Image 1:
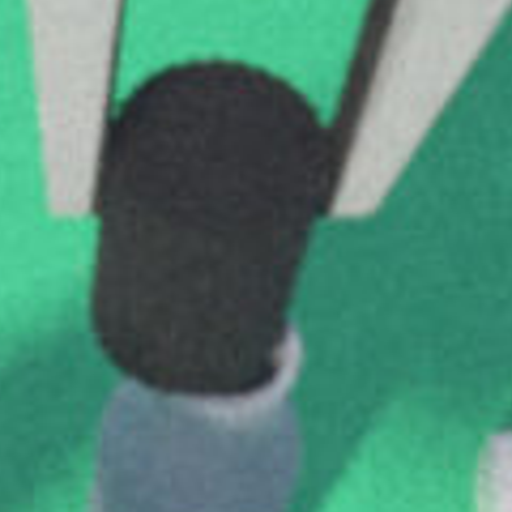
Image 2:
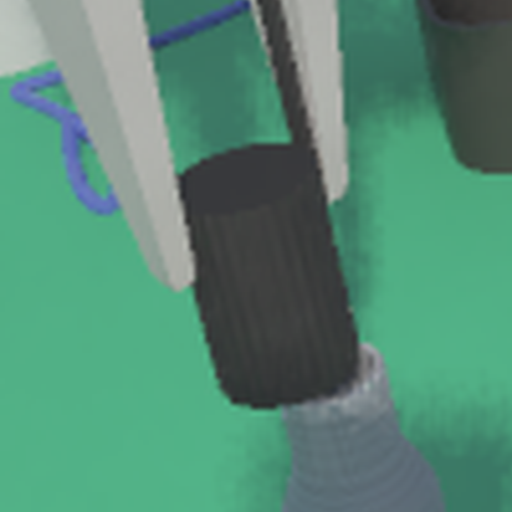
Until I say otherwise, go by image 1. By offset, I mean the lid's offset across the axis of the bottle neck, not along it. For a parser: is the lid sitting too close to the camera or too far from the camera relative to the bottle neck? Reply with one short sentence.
It is too far from the camera.
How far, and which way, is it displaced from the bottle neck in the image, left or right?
5 mm left
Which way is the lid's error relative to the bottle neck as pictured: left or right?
Left
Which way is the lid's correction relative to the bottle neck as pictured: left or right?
Right
